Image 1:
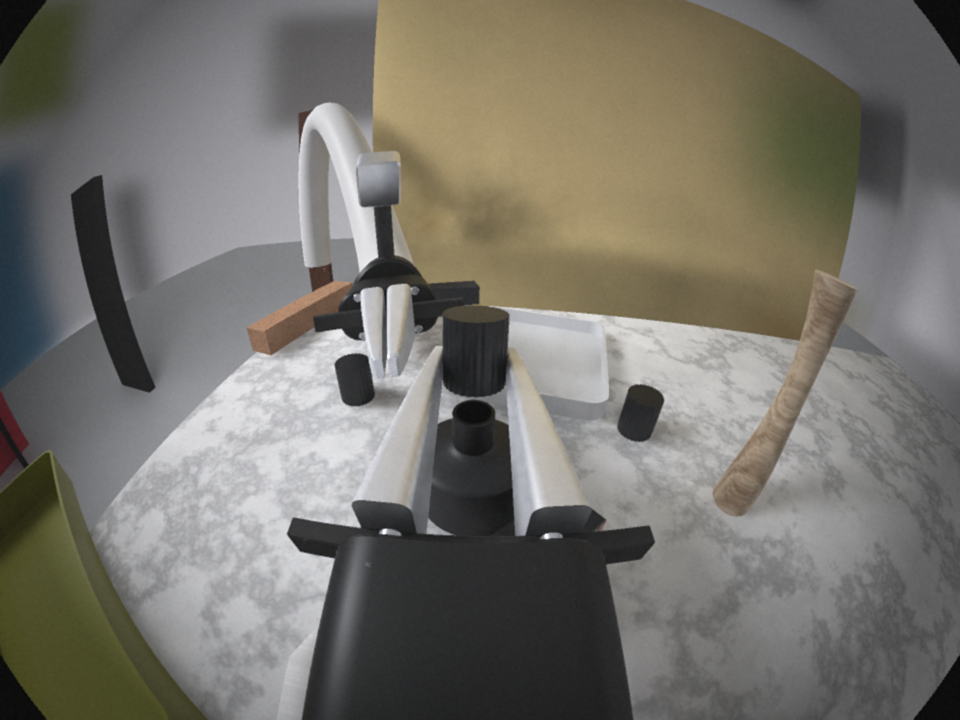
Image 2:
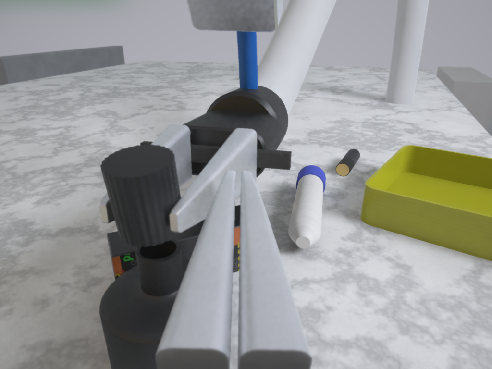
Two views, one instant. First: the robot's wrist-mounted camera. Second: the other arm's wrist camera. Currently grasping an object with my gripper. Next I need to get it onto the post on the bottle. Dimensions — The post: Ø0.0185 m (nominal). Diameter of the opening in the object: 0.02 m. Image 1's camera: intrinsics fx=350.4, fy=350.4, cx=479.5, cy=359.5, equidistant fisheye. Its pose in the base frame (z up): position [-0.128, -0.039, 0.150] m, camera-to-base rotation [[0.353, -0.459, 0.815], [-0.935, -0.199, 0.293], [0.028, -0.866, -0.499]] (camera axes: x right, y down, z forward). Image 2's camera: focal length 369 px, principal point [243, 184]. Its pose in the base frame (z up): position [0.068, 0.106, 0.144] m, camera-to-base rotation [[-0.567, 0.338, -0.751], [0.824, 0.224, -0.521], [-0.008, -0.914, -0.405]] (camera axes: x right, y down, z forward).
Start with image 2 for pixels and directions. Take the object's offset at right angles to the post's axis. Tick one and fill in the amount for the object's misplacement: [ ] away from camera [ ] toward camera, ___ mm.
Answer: Toward camera, 2.8 mm

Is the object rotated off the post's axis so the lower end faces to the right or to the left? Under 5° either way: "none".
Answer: none

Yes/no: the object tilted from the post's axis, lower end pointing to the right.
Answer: yes

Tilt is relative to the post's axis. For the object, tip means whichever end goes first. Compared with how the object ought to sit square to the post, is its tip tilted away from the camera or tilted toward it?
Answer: Away from the camera

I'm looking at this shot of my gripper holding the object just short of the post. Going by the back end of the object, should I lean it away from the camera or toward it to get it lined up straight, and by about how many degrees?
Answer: Away from the camera, 7°

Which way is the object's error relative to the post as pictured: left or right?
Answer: Left
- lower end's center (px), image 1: [474, 382]
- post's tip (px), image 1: [473, 412]
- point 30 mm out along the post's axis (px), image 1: [475, 349]
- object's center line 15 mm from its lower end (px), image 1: [475, 348]
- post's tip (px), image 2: [158, 248]
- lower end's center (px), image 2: [151, 225]
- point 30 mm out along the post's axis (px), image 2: [150, 183]
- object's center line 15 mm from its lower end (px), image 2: [145, 193]
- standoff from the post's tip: 13.0 mm
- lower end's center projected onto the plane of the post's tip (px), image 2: [155, 252]
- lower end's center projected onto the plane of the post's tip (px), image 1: [473, 407]
